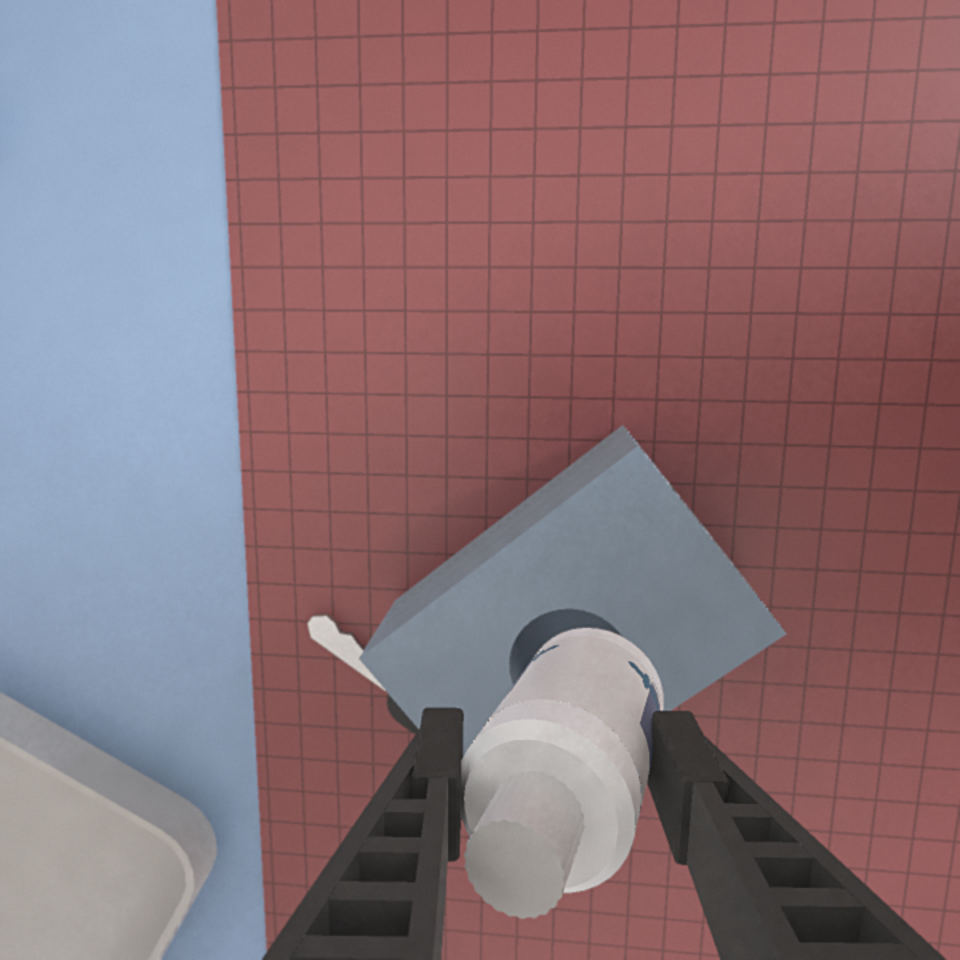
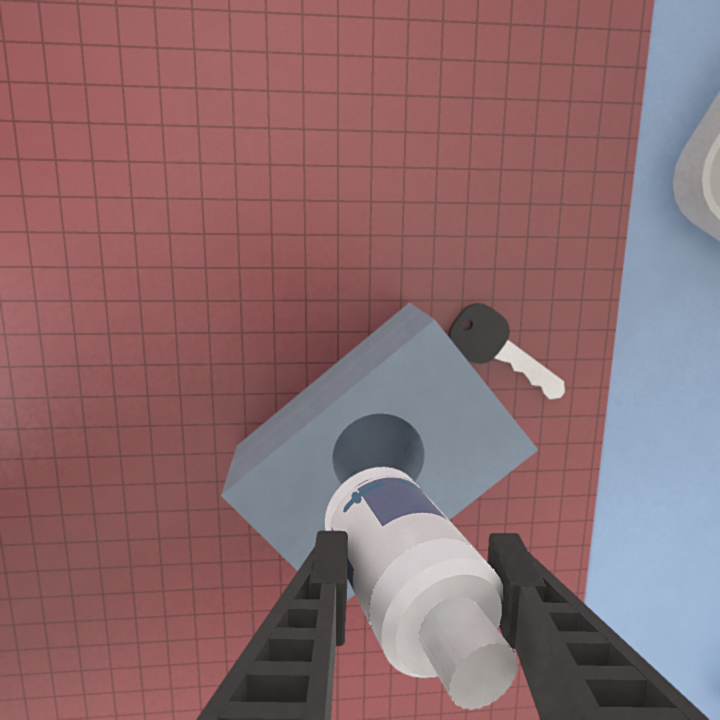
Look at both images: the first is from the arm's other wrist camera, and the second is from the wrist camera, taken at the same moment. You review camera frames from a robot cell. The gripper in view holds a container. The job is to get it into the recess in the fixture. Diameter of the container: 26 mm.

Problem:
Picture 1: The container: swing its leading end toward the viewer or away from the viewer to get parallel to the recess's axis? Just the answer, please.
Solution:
Toward
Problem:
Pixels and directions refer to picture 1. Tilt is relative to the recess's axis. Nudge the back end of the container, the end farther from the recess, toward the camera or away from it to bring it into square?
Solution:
Away from it
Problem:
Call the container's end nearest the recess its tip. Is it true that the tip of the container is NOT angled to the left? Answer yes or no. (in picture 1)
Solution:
yes
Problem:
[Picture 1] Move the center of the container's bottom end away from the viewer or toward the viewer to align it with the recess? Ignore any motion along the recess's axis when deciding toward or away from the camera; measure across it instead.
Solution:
Away
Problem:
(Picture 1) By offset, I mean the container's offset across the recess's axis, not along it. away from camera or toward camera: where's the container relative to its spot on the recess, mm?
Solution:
toward camera, 4.9 mm
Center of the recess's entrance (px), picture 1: (569, 666)
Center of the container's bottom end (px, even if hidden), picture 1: (595, 689)
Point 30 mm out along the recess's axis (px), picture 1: (571, 738)
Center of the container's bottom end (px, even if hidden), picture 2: (371, 510)
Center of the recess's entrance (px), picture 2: (378, 457)
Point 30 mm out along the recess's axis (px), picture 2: (395, 507)
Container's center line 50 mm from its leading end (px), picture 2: (469, 654)
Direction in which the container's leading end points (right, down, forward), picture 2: [-0.32, -0.26, 0.91]
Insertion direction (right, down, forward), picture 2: [-0.10, -0.23, 0.97]
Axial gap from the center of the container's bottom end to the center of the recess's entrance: 21.1 mm
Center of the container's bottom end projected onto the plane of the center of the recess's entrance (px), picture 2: (363, 475)
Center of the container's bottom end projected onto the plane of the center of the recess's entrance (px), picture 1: (591, 645)
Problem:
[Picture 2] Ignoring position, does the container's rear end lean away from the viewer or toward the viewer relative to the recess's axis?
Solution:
Away
